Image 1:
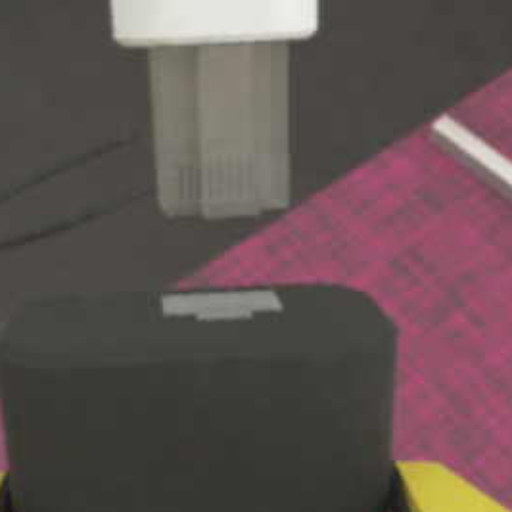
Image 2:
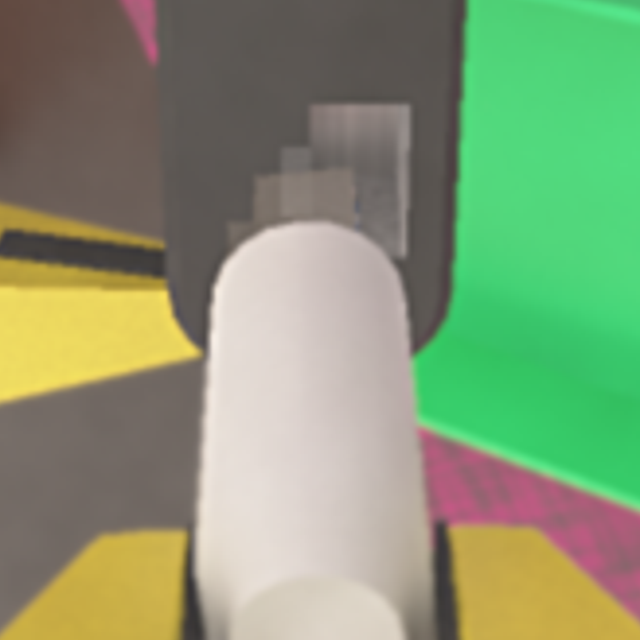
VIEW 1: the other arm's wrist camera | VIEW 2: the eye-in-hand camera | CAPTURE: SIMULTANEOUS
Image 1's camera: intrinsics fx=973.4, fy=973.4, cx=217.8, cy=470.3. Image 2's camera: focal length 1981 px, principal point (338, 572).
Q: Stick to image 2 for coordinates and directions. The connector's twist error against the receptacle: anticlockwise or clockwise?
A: The twist error is anticlockwise.

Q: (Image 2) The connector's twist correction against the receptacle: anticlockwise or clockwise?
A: The twist correction is clockwise.

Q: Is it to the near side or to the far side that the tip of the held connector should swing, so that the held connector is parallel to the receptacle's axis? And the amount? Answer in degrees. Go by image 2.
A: 1° to the near side

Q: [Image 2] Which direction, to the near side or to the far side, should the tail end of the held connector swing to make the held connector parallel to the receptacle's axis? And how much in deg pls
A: 1° to the far side
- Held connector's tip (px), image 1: (222, 208)
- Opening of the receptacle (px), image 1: (220, 302)
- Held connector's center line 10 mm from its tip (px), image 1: (218, 99)
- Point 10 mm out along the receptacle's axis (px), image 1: (218, 205)
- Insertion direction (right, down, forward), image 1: [0.03, 0.90, 0.43]
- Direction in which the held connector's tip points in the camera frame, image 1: [0.04, 0.90, 0.43]
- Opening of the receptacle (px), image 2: (359, 183)
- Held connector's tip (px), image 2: (312, 248)
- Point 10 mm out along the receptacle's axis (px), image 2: (362, 243)
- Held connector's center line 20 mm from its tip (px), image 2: (315, 390)
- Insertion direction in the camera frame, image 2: [-0.02, -0.58, 0.81]
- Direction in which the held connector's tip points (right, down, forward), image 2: [-0.02, -0.57, 0.82]
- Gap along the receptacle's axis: 10 mm
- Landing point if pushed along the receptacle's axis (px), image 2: (311, 184)
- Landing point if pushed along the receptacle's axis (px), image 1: (224, 311)
